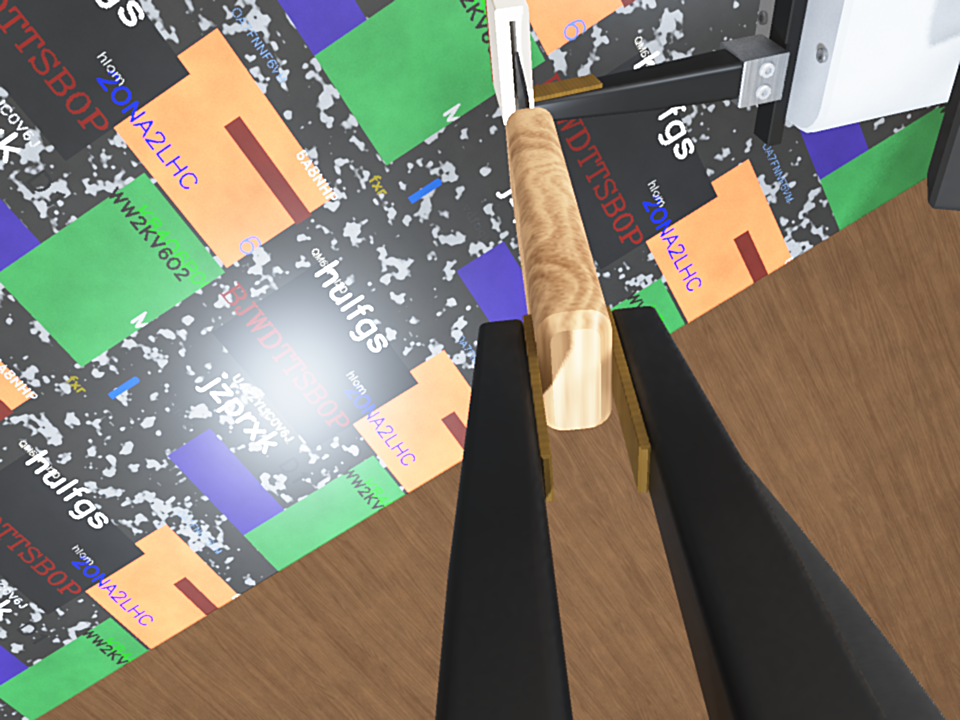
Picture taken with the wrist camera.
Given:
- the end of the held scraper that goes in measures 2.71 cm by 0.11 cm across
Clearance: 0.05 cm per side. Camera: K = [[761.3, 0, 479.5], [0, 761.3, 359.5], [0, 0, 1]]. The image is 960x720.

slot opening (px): (515, 68)
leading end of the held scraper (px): (518, 91)
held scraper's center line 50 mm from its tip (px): (532, 159)
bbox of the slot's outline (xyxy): [509, 20, 521, 112]
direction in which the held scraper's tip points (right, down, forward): [-0.03, -0.61, 0.79]
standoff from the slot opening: 11.1 mm
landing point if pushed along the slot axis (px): (513, 75)

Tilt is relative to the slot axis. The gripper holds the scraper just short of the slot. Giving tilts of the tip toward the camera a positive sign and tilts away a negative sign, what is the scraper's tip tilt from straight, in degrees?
-7°

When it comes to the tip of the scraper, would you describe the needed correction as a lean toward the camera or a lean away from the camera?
Toward

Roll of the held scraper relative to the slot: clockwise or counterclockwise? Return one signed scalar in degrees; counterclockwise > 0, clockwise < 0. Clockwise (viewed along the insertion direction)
0

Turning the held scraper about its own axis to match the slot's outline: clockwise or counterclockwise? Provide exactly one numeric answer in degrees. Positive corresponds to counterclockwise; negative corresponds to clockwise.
0

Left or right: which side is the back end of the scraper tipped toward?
Left

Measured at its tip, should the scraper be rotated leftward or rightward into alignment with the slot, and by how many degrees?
Leftward, 2°

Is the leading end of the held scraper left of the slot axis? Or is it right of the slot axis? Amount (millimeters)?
left, 1.4 mm

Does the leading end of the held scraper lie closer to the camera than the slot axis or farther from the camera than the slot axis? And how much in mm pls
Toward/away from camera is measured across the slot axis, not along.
farther, 1.8 mm
